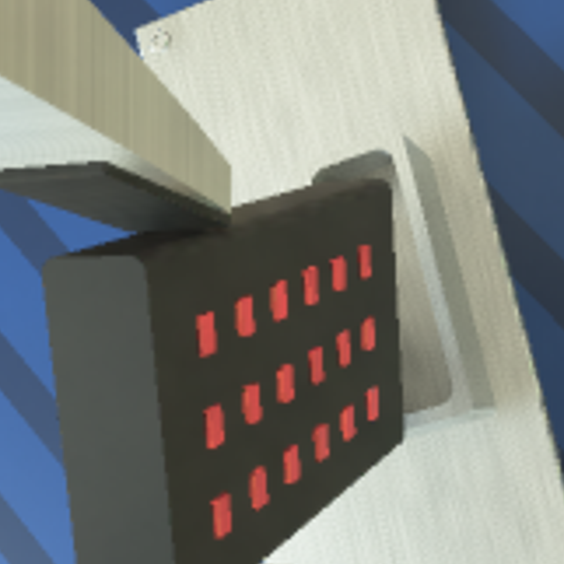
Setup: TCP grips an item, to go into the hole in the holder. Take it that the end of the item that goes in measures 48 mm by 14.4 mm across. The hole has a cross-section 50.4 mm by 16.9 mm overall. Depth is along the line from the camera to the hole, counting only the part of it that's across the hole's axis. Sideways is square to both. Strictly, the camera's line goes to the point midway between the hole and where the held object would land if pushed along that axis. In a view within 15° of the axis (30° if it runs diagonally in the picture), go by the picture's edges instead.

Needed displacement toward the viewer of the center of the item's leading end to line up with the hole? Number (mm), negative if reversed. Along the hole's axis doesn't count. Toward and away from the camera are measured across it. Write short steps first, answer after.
Tip at (359, 315), hole at (380, 284)
Gap along the axis ≈ 16.4 mm
Pushed straight in, it lands at (383, 323)
Its miss has a component of 16.1 px toward the viewer
Scale that way ≈ 5.08 px/mm
Offset = 16.1 / 5.08 = 3.2 mm
Answer: -3.2
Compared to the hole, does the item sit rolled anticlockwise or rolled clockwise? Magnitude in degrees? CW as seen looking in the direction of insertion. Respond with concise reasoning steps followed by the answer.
Across its tip, its midline runs from (351, 179) to (367, 444)
Matched to the hole, that would run from (316, 187) to (402, 441)
So it's rolled about 16° clockwise
Answer: 16° clockwise
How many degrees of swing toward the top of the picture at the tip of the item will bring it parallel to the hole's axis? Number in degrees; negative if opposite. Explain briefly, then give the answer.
Tip at (359, 315)
50 mm back along its center line: (246, 378)
If it were straight, that would be at (267, 285)
The difference has a component of 94.5 px toward the bottom of the picture
At about 6.85 px/mm, that's 94.5 / 6.85 = 13.8 mm
Its tail end leans asin(13.8 / 50) = 16° that way, so its tip points toward the top of the picture
Answer: -16
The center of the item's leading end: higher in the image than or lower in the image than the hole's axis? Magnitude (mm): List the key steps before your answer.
Tip at (359, 315), hole at (380, 284)
Gap along the axis ≈ 16.4 mm
Pushed straight in, it lands at (383, 323)
Its miss has a component of 35.1 px toward the bottom of the picture
Scale that way ≈ 5.31 px/mm
Offset = 35.1 / 5.31 = 6.6 mm
Answer: 6.6 mm lower
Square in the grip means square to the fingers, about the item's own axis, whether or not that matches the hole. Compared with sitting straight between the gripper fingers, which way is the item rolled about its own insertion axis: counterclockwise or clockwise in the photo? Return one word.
clockwise
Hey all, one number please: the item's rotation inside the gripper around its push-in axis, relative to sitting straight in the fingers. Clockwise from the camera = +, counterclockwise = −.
2°
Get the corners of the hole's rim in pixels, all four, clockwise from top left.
(307, 173), (389, 144), (456, 400), (371, 424)
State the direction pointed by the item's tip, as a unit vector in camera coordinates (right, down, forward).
[0.42, -0.27, 0.87]
